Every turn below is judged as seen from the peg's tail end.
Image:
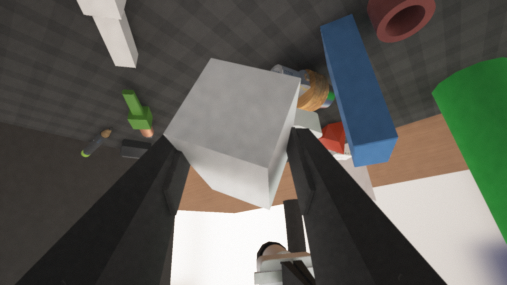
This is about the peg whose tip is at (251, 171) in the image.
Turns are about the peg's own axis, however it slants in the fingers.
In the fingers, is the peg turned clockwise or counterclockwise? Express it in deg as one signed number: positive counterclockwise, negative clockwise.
-22

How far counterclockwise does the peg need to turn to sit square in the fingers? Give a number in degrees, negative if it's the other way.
22
